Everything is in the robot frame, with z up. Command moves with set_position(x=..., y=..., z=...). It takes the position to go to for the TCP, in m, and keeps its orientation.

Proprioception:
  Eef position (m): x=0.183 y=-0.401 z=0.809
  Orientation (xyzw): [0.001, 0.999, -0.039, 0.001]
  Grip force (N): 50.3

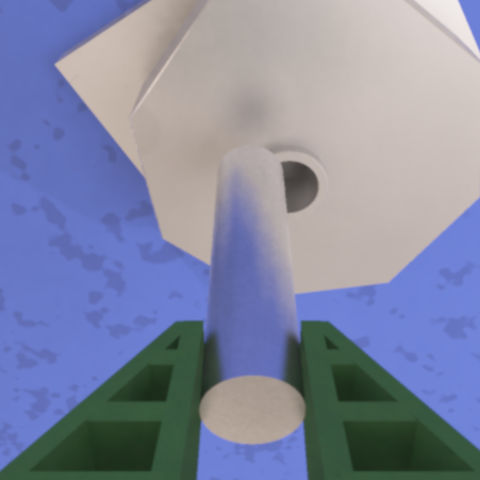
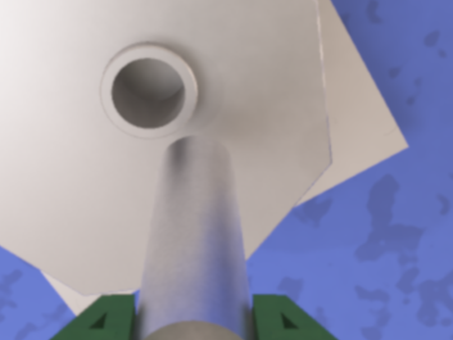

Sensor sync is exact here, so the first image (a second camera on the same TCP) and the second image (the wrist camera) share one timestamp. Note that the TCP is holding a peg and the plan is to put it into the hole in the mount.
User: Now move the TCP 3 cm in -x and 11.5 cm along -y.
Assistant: set_position(x=0.153, y=-0.516, z=0.809)
